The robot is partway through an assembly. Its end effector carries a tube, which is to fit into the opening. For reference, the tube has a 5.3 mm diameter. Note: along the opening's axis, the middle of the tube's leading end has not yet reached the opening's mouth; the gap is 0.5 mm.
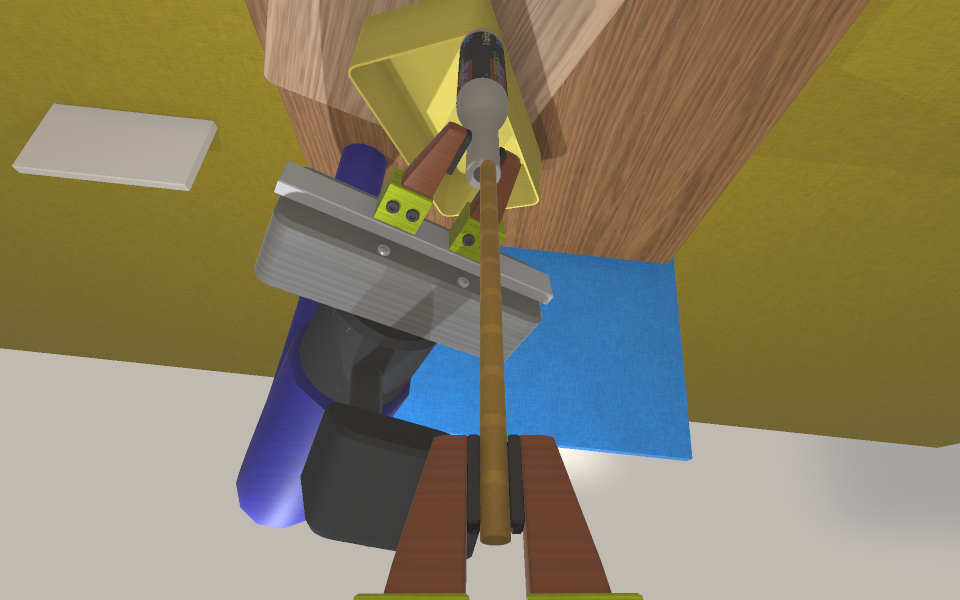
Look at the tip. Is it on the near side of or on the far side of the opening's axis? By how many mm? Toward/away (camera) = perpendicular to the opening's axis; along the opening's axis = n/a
Near side, 3.1 mm

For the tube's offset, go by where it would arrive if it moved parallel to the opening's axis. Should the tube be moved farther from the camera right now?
Yes

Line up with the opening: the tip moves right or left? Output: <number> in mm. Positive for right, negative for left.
-1.7

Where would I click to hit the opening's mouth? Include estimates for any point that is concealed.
(483,174)

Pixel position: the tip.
(488,167)

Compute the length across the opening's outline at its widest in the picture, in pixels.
20 px

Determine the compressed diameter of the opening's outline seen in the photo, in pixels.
17 px

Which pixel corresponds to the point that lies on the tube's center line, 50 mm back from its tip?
(490,271)

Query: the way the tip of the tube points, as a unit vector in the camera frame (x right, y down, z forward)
[0.00, -0.73, 0.68]

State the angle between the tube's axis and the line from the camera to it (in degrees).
32 deg

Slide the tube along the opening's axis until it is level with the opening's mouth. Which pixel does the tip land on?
(488,166)

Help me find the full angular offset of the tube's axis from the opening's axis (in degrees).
0 deg
